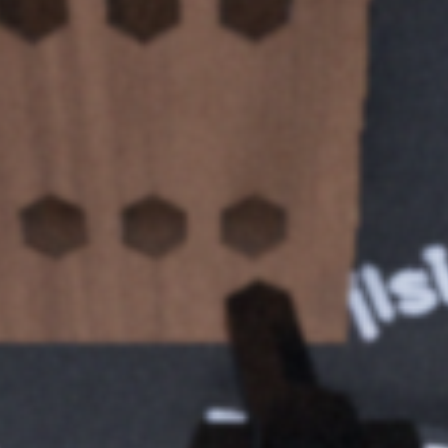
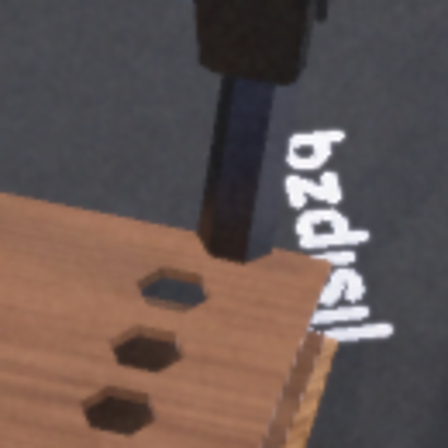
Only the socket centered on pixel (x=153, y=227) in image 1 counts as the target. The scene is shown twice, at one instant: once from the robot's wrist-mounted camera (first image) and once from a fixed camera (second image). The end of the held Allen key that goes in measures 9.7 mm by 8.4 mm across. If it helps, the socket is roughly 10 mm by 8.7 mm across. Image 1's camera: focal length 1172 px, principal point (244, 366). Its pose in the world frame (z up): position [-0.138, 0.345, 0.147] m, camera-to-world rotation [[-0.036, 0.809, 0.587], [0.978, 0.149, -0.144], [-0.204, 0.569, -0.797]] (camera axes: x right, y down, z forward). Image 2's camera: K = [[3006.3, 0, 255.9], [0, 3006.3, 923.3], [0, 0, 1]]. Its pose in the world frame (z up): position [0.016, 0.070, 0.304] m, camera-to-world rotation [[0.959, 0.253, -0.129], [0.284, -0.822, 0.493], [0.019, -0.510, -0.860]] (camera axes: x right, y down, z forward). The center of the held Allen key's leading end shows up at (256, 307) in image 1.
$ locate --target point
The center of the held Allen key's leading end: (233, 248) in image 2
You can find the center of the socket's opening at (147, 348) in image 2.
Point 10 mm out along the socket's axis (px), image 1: (148, 267)
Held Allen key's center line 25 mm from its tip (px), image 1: (291, 437)
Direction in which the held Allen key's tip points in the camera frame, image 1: [-0.15, -0.62, 0.77]
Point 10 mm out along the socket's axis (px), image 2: (150, 282)
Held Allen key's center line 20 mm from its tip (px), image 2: (258, 99)
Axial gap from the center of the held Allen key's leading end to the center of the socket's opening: 7.8 mm
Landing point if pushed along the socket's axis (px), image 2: (229, 299)
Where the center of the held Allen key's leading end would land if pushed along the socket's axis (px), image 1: (256, 275)

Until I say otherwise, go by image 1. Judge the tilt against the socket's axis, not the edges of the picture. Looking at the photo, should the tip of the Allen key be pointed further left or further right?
It should be pointed further right.

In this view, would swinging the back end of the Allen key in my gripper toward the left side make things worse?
No

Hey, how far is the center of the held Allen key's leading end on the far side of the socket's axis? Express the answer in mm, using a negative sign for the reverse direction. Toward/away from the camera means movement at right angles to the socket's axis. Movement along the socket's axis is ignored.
6.3

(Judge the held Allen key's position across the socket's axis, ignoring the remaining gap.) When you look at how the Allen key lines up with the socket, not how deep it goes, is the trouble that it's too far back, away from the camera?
Yes

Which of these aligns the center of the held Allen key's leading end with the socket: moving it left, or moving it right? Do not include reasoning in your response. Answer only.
Left

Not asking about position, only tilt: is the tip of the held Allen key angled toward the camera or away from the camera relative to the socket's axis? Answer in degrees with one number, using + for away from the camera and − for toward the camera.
-3

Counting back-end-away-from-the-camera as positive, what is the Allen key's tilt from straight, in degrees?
3 degrees

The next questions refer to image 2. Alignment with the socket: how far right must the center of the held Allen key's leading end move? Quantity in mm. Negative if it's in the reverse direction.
-9.9

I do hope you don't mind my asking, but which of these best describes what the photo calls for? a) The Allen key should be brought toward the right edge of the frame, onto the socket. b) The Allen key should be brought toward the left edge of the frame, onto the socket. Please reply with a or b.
b
